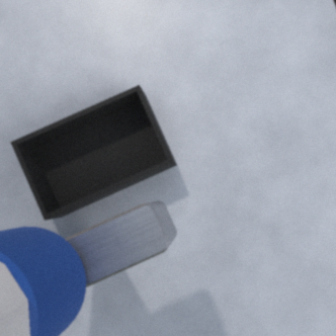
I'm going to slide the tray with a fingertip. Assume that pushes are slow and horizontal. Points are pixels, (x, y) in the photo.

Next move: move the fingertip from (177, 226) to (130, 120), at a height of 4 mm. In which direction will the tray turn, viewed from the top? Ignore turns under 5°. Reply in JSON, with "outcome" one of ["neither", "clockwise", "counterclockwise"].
{"outcome": "counterclockwise"}
